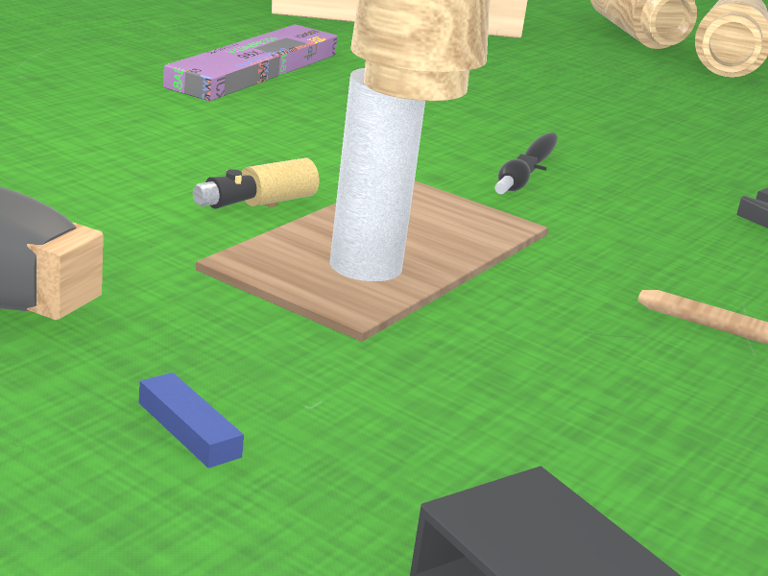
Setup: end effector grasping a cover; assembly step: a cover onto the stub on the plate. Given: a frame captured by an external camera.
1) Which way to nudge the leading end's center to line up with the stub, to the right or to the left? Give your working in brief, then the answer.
Leading end at x=415, y=86, stub at x=389, y=79
Gap along the axis ≈ 0.8 mm
Pushed straight on, it lands at x=415, y=89
Its miss has a component of 27.0 px to the right
Scale that way ≈ 3.66 px/mm
Offset = 27.0 / 3.66 = 7.4 mm
Answer: Left
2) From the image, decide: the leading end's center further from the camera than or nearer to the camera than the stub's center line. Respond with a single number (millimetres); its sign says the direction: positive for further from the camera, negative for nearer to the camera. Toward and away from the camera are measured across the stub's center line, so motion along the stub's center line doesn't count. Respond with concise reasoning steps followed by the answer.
Leading end at x=415, y=86, stub at x=389, y=79
Gap along the axis ≈ 0.8 mm
Pushed straight on, it lands at x=415, y=89
Its miss has a component of 7.2 px nearer to the camera
Scale that way ≈ 1.05 px/mm
Offset = 7.2 / 1.05 = 6.9 mm
Answer: -6.9
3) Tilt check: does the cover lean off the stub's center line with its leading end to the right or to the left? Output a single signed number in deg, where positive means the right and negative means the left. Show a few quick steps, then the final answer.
Leading end at x=415, y=86
20 mm back along its center line: x=422, y=13
If it were straight, that would be at x=425, y=13
The difference has a component of 2.4 px to the left
At about 3.79 px/mm, that's 2.4 / 3.79 = 0.6 mm
Its back end leans asin(0.6 / 20) = 2° that way, so its leading end points to the right
Answer: 2
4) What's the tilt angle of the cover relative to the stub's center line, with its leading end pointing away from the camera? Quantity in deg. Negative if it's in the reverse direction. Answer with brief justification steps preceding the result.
Leading end at x=415, y=86
20 mm back along its center line: x=422, y=13
If it were straight, that would be at x=425, y=13
The difference has a component of 0.6 px further from the camera
At about 0.89 px/mm, that's 0.6 / 0.89 = 0.7 mm
Its back end leans asin(0.7 / 20) = 2° that way, so its leading end points nearer to the camera
Answer: -2
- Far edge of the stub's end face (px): x=390, y=68
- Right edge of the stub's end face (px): x=427, y=84
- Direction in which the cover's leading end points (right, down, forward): [-0.09, 0.91, 0.40]
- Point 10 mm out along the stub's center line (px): x=393, y=43
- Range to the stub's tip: 35.9 cm
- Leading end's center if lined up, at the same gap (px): x=389, y=76
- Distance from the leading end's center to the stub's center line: 10.1 mm
